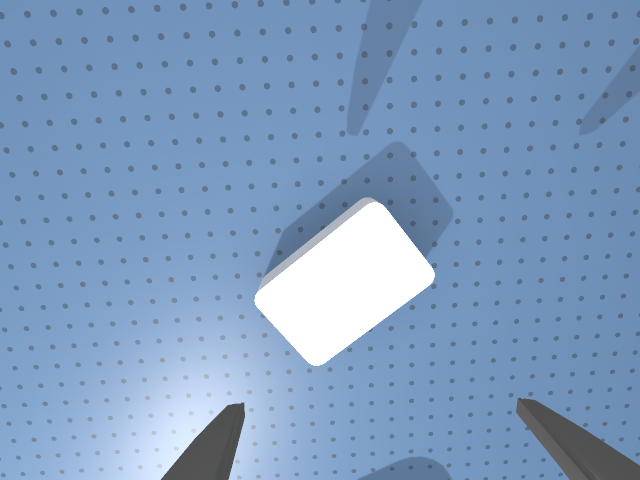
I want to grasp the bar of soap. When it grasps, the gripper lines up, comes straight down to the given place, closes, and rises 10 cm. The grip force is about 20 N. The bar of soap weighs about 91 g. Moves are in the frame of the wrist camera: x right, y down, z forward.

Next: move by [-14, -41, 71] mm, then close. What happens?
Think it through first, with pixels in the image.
Open fingertips: [246, 278] and [424, 276]
Their height above the table: 7 mm
Way in: clear.
The fingers overlap it by 17 mm from their tips.
Width at the pads: 92 mm
Once gripped, the pads press on it about 25° from head-on.
Weight: about 91 g
Center of mass: [342, 280], 0 mm horizontally from the middle of where it's gripped
The pads can hold that.
Answer: It's held firmly, and lifts cleanly.
